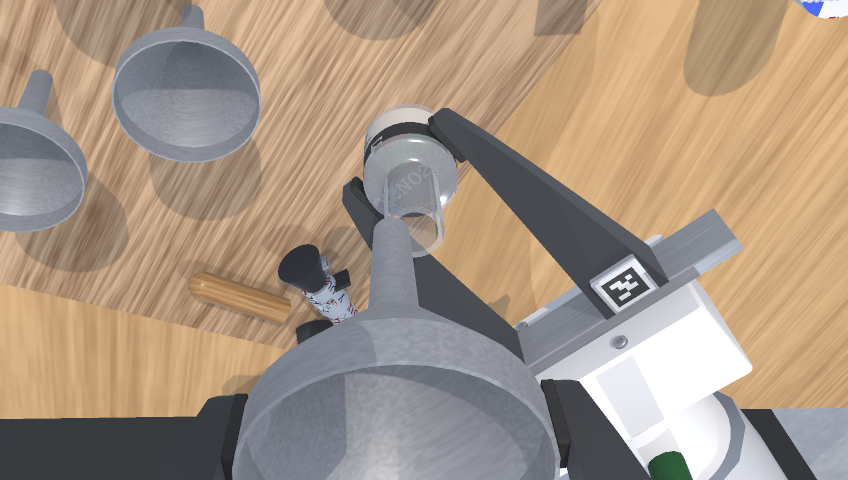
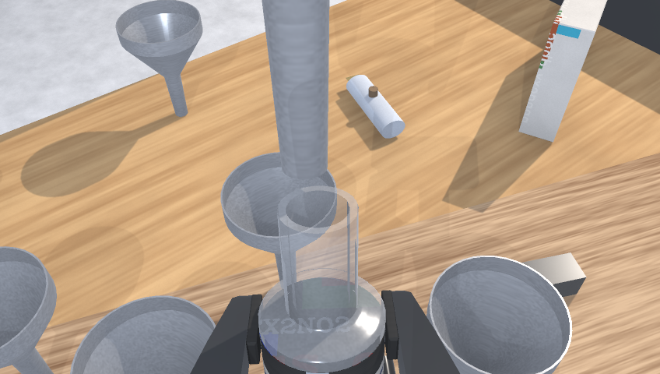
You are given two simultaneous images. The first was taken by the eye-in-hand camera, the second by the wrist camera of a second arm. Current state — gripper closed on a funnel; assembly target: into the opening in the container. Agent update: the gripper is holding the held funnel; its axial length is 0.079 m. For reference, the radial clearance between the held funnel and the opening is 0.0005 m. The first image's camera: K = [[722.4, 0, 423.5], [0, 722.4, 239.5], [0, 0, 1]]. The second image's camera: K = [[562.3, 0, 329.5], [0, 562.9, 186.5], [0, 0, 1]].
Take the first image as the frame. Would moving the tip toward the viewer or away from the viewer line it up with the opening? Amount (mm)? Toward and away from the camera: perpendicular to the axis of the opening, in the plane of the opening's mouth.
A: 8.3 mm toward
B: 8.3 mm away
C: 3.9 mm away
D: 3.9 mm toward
C
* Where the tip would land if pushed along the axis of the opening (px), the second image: [305, 189]
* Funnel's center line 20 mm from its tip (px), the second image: [299, 74]
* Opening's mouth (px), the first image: [414, 232]
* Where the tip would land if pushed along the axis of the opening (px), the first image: [391, 221]
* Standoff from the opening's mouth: 5.5 mm
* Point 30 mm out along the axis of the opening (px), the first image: [420, 300]
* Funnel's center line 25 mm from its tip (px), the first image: [393, 290]
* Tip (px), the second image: [304, 166]

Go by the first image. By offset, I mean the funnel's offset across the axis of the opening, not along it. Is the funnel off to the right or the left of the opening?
It's off to the left.

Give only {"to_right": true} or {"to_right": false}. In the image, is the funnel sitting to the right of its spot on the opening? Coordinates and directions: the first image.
{"to_right": false}
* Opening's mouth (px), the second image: [317, 208]
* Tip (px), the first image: [391, 232]
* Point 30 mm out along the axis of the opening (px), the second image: [312, 64]

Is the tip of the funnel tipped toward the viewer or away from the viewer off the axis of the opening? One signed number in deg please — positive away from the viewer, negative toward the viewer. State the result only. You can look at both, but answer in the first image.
0
